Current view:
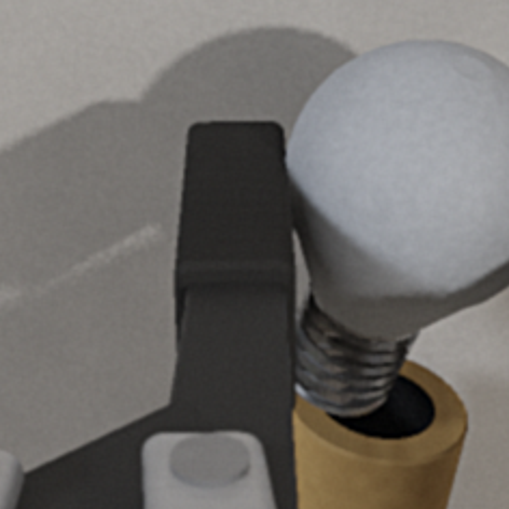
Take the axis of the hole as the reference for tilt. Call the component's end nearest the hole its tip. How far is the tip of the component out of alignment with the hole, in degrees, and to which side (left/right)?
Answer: 10 degrees, left

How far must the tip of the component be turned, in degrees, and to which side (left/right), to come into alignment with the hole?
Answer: 10 degrees, right

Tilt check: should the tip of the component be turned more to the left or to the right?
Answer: right

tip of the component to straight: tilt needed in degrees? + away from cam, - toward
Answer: -10°

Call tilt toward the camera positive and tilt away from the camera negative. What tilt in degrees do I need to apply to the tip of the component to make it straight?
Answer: +10°

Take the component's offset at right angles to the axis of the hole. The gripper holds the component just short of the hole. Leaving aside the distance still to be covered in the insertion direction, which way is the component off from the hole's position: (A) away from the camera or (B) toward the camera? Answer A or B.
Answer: B

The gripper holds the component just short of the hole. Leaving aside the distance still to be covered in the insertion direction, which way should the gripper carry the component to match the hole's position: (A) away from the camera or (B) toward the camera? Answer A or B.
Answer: A

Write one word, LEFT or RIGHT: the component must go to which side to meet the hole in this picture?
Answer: RIGHT

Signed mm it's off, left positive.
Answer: 4.9 mm

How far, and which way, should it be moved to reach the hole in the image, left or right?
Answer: 4.9 mm right
